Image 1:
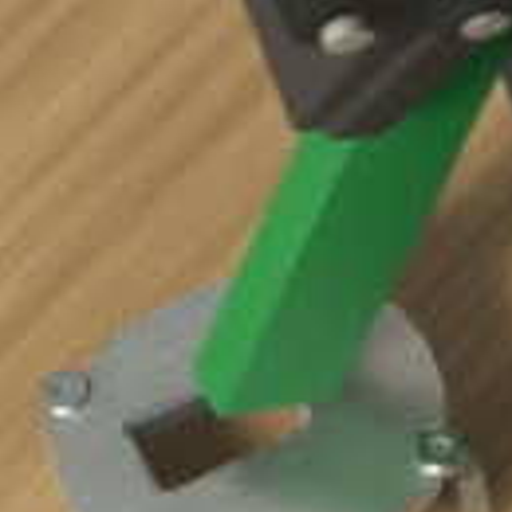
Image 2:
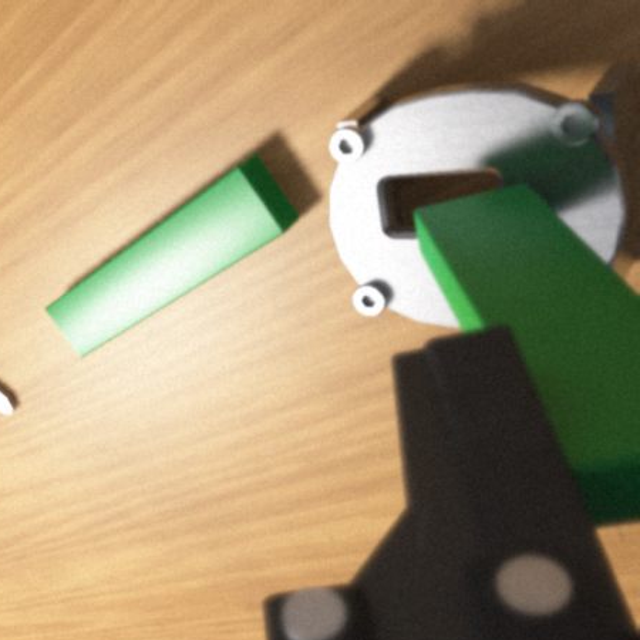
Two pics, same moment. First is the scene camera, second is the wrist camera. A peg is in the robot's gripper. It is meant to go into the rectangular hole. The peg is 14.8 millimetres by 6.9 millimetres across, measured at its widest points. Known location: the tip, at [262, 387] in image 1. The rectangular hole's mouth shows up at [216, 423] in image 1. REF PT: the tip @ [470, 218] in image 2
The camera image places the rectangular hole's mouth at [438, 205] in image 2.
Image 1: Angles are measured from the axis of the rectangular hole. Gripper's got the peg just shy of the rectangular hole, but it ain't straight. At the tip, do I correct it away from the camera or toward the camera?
Away
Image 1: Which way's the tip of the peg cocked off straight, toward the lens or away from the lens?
Toward
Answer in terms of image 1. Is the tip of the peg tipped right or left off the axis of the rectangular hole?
left
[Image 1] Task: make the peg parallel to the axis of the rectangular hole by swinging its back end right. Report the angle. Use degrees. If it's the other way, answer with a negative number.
-29
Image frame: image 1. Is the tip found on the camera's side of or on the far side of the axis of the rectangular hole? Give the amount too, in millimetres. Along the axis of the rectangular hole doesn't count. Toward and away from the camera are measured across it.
1 mm to the far side
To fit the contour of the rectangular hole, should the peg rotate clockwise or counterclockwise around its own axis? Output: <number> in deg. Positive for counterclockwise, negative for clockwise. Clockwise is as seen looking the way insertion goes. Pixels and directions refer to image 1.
-1
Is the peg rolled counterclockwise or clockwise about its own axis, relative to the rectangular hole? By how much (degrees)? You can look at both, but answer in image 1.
1° counterclockwise
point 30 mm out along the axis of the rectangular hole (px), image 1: [170, 275]
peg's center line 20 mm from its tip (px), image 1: [325, 258]
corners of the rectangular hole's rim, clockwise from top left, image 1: [124, 426], [270, 357], [308, 420], [161, 490]
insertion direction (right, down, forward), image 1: [-0.03, 0.45, 0.89]
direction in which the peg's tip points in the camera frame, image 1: [-0.44, 0.63, 0.64]
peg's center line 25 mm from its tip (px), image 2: [520, 283]
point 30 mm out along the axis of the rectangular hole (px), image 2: [357, 298]
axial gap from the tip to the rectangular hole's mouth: 4 mm
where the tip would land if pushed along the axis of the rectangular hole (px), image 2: [478, 207]
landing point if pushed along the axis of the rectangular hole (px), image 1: [267, 404]
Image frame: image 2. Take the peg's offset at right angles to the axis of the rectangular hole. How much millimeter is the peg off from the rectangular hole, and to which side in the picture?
5 mm to the right
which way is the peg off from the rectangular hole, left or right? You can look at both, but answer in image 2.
right
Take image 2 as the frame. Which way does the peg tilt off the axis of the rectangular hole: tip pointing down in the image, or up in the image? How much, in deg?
11° down
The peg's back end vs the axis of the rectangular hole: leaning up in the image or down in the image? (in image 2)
up
